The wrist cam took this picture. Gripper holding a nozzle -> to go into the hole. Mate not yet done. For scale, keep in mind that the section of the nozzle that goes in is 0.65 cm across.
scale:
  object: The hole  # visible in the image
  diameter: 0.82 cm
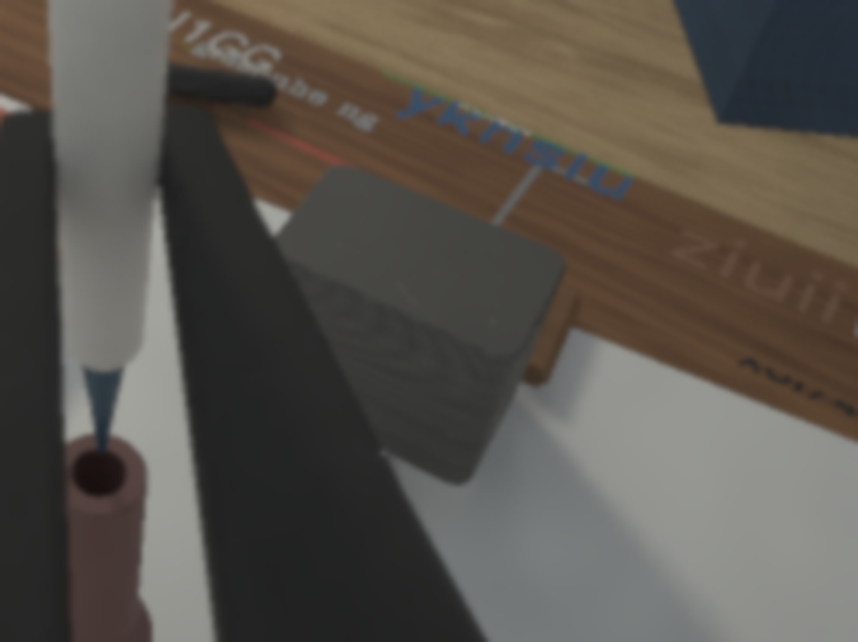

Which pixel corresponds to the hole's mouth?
(98, 472)
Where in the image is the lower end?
(101, 448)
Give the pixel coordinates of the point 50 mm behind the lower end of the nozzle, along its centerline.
(104, 290)
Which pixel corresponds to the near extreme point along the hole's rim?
(98, 497)
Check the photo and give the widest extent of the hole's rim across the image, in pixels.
57 px
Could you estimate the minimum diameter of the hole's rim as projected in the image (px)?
49 px
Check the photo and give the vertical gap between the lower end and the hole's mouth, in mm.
2.5 mm
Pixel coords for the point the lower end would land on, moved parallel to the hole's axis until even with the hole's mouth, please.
(101, 458)
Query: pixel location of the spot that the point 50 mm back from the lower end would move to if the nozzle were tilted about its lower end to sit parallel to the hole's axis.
(109, 199)
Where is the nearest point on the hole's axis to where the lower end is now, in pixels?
(99, 462)
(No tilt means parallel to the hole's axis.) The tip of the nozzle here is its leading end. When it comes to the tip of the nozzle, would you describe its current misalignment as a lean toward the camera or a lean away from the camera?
Away
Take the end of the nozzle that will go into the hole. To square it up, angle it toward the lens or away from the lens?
Toward the lens
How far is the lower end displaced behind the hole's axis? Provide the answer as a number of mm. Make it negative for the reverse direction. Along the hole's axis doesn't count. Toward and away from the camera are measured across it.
2.4
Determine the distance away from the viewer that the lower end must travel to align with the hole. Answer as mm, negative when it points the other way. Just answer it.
-2.4
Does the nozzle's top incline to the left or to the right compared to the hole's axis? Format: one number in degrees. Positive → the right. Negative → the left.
0
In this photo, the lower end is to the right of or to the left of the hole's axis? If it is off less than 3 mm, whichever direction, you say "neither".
neither
